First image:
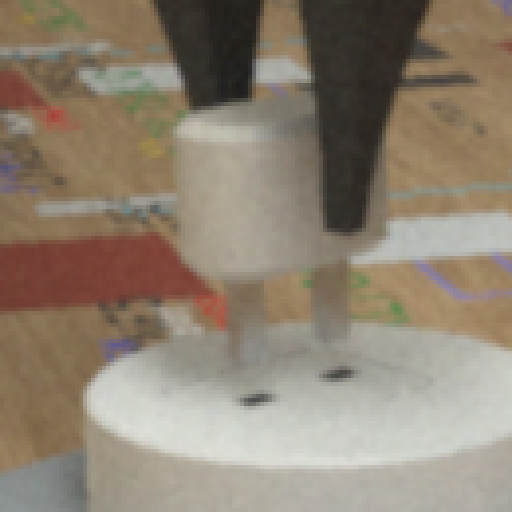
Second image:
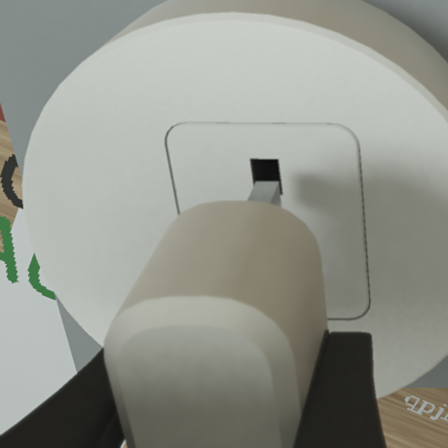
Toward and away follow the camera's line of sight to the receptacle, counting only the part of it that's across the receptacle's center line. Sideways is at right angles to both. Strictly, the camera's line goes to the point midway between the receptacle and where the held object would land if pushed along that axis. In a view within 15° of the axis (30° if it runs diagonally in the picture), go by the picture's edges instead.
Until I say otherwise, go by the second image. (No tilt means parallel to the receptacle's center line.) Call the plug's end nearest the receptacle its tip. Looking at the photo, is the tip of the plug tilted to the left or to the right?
To the left.
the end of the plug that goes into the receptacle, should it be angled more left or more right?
right
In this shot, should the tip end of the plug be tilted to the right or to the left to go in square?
It should be tilted to the right.
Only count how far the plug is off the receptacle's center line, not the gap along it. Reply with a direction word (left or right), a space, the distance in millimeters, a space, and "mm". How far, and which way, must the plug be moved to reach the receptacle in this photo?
left 2.0 mm
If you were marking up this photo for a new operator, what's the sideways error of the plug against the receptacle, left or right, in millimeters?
Right, 2.0 mm
